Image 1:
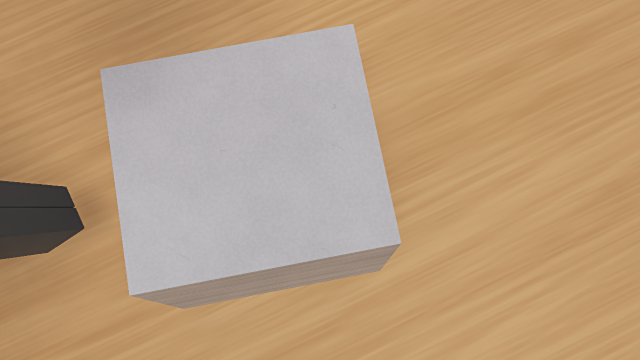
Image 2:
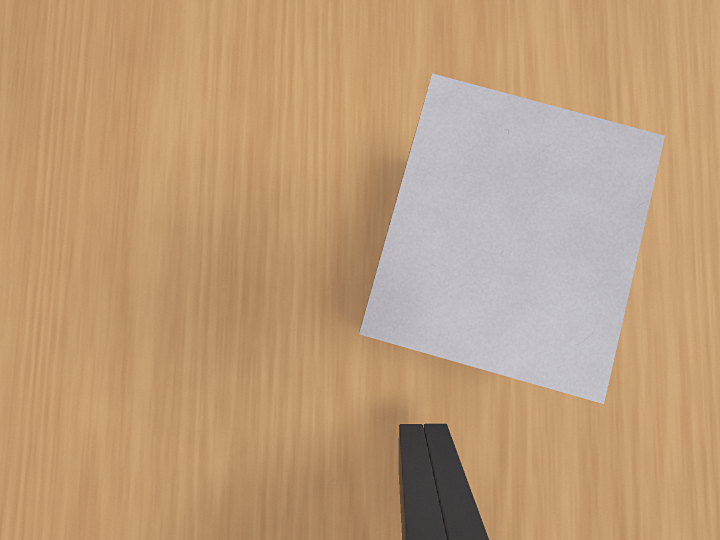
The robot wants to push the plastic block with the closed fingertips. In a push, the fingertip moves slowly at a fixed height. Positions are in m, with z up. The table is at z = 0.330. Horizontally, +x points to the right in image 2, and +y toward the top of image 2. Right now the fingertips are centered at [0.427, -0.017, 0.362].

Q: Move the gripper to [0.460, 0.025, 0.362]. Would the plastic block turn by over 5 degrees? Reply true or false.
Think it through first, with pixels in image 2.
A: The push goes from [422, 446] to [517, 317].
In image 2, it goes mostly up.
The center of mass is at [480, 252].
The push's line passes right of the center of mass.
Pushing up, right of the center of mass, turns it counterclockwise.
Answer: true
